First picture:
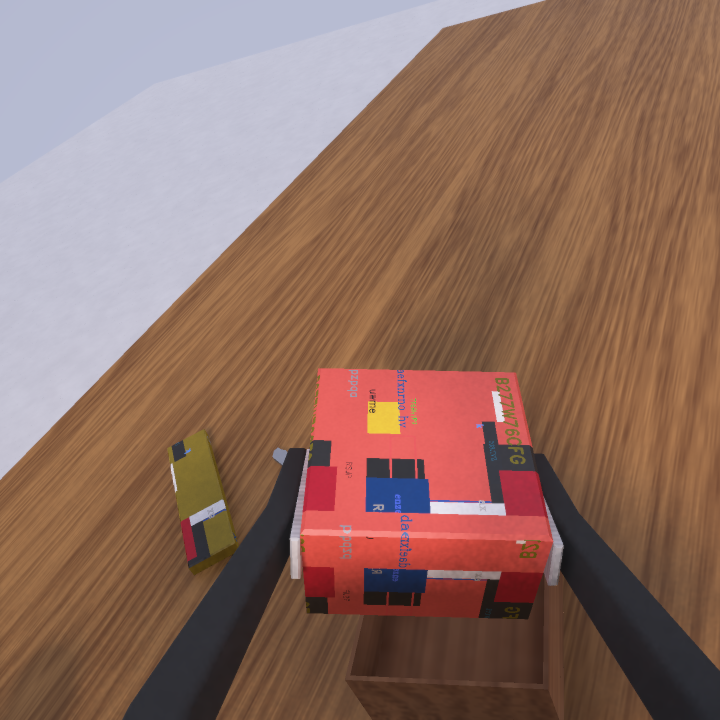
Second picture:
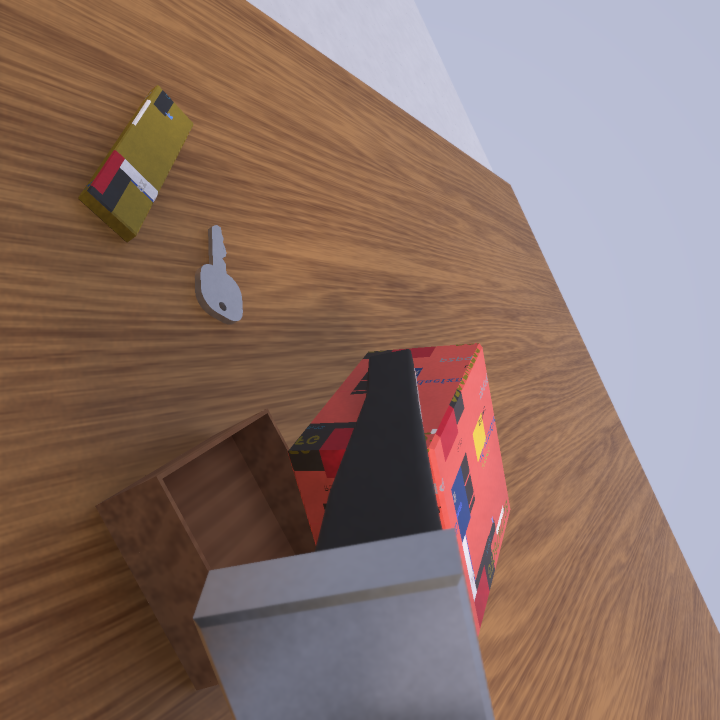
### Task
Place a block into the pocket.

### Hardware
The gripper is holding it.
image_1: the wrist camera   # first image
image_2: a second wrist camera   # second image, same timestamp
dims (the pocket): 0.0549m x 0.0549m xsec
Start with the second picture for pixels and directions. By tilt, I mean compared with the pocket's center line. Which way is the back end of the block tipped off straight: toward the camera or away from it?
The back end is tipped away from the camera.
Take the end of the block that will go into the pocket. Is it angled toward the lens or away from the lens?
Toward the lens
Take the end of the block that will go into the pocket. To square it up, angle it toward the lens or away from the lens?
Away from the lens
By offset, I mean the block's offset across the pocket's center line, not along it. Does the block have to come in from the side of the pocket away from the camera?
No
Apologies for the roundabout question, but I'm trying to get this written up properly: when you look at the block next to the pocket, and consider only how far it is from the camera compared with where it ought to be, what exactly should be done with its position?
Move it farther from the camera
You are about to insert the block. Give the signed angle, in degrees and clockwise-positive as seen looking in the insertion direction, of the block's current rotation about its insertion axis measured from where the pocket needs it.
-11°
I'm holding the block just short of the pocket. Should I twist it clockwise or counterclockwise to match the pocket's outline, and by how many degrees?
Clockwise, 11 degrees.
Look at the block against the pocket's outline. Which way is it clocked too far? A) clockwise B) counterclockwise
B
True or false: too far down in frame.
False
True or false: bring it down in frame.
True
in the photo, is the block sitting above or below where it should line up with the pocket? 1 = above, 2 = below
1
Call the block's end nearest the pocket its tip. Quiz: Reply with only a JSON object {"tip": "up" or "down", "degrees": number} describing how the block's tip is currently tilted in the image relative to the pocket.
{"tip": "up", "degrees": 20}
